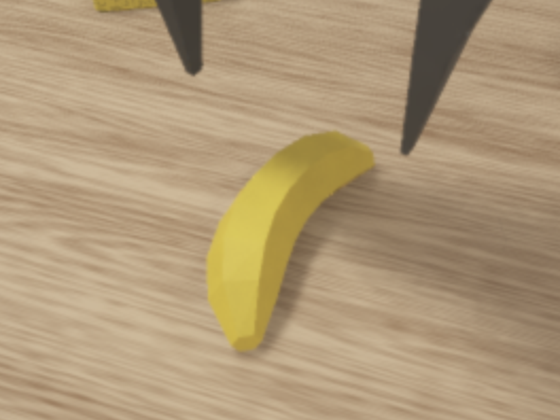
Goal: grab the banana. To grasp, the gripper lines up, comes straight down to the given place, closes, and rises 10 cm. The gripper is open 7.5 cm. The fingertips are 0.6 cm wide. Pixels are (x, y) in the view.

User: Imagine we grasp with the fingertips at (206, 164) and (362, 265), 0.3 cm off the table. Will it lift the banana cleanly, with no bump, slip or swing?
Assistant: Yes
